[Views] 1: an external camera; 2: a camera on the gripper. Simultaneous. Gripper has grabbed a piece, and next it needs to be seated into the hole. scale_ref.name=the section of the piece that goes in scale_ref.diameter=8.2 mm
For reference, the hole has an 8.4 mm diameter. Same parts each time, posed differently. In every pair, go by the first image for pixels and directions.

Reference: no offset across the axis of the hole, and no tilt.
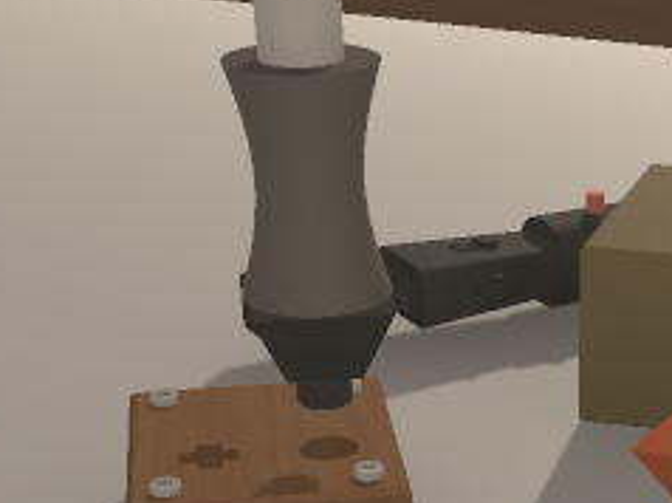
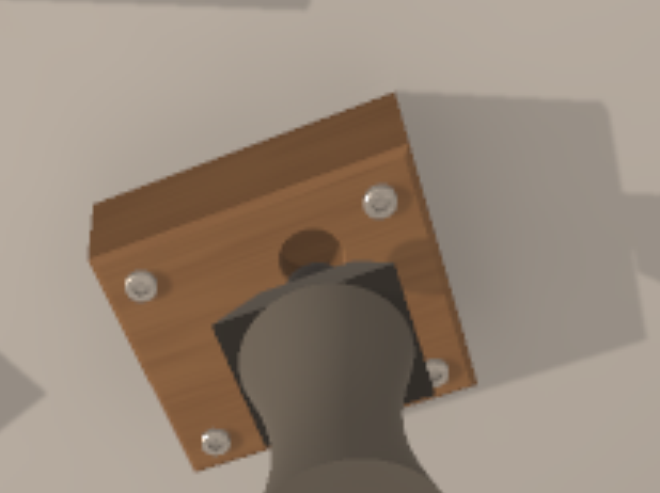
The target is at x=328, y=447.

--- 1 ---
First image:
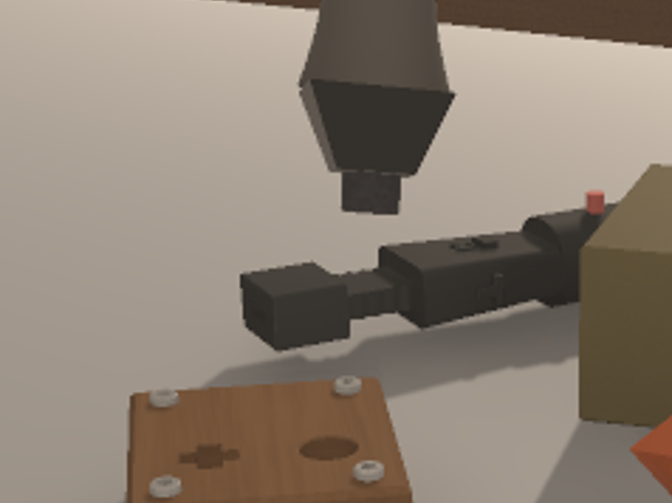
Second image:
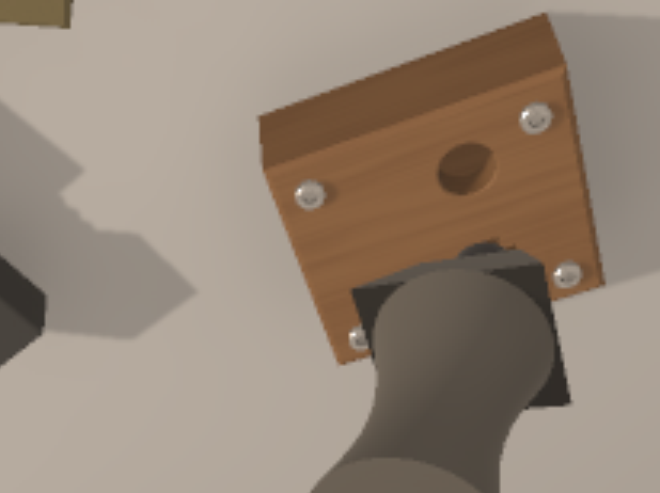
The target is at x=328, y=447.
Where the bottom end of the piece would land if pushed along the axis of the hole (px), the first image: x=382, y=441
